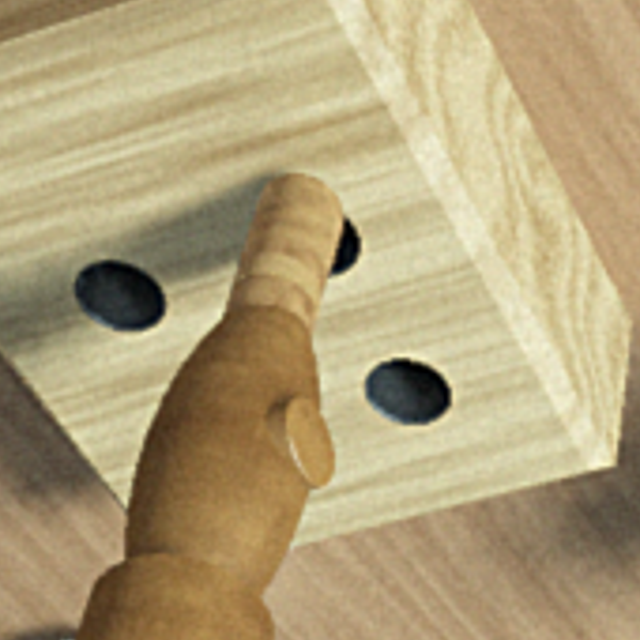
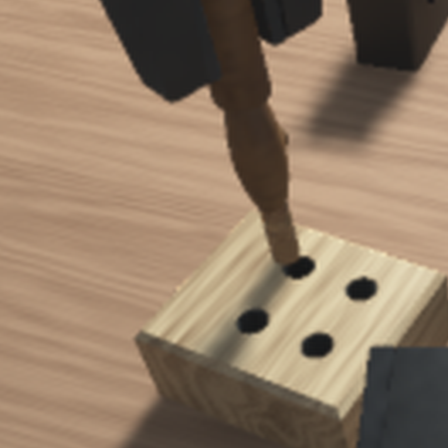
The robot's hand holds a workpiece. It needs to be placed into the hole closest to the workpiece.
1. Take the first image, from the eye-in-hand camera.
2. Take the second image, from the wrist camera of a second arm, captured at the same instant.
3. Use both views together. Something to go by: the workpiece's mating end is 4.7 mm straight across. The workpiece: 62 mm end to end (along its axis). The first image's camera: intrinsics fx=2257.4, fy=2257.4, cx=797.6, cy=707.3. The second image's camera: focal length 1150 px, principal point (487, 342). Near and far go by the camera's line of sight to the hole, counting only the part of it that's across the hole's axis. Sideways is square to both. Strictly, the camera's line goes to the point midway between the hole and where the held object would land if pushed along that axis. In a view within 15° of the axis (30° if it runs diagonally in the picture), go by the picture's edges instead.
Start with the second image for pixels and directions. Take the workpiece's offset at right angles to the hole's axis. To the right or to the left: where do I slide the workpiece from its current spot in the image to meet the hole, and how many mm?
To the right, 1 mm
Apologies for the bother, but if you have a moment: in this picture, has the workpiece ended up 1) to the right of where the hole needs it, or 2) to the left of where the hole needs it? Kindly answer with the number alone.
2
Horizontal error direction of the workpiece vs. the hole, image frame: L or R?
L
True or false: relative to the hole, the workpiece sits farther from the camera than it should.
True
